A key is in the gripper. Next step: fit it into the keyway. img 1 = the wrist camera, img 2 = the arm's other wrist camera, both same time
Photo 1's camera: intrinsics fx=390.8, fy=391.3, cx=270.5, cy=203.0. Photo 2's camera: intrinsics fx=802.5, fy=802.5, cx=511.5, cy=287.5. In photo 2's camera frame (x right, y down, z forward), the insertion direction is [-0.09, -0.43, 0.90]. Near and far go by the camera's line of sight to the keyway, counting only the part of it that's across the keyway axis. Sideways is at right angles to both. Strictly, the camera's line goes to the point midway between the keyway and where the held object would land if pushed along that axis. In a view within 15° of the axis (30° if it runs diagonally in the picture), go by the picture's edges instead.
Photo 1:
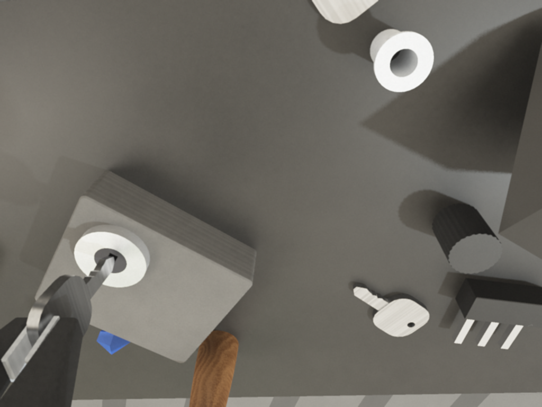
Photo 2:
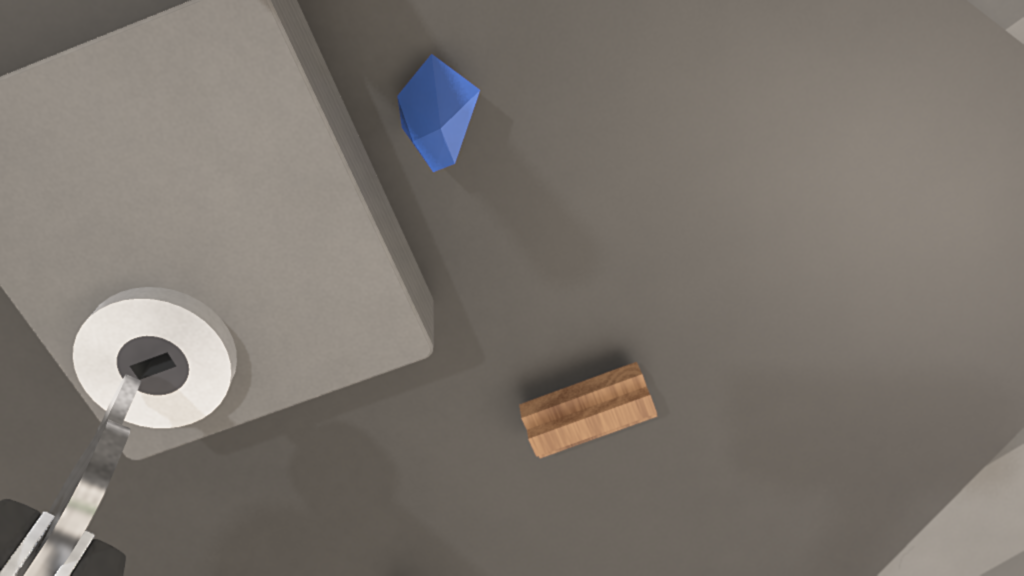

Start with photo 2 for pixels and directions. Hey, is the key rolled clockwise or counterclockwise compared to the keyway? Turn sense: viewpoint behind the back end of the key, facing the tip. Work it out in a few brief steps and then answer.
Across its tip, its midline runs from (123, 378) to (137, 384)
Matched to the keyway, that would run from (126, 375) to (134, 386)
So it's rolled about 33° counterclockwise
Final answer: counterclockwise

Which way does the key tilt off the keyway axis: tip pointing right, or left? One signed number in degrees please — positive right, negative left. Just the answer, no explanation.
-5

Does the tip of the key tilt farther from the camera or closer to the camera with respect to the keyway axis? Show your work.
If it were straight, the key would be seen about 37° from end-on
It's seen about 40° from end-on
Its back end leans 40 - 37 = 3° farther from the camera, so its tip points closer to the camera
Final answer: closer

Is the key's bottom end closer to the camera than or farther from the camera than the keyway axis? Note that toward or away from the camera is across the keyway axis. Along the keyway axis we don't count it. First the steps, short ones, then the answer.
Photo 2: tip at (130, 381), keyway at (153, 366)
Photo 1: tip at (110, 258), keyway at (110, 260)
Let g be the gap along the axis, d the offset away from photo 2's camera, and s the offset to the right in photo 2
s ≈ -2.0 mm
In photo 2 it looks 4.2 mm out along the axis: 0.58 g + 0.81 d + 0.01 s = 4.2
In photo 1 it looks -0.8 mm out along the axis: 0.73 g - 0.56 d + 0.4 s = -0.8
Solving: g = 2.6 mm, d = 3.4 mm
Final answer: farther

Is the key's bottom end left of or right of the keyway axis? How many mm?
left, 2.0 mm

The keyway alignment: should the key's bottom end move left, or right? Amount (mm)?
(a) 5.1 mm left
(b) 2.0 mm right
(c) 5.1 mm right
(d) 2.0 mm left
b

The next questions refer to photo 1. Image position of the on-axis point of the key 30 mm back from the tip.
(65, 315)

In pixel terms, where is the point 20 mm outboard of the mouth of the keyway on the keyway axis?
(88, 297)

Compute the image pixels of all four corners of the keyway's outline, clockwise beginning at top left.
(109, 252), (118, 256), (110, 268), (102, 265)

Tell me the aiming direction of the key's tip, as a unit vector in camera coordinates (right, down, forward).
[0.13, -0.48, 0.87]

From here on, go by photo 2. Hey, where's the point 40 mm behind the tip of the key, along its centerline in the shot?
(52, 550)

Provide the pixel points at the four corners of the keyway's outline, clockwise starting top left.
(129, 365), (167, 351), (176, 366), (139, 380)

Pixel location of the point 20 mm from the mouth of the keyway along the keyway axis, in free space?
(115, 428)

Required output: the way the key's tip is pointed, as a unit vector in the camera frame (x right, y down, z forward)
[-0.12, -0.51, 0.85]

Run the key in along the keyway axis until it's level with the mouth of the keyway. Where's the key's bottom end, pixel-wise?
(135, 373)

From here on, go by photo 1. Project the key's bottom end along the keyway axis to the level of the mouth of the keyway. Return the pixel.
(113, 254)
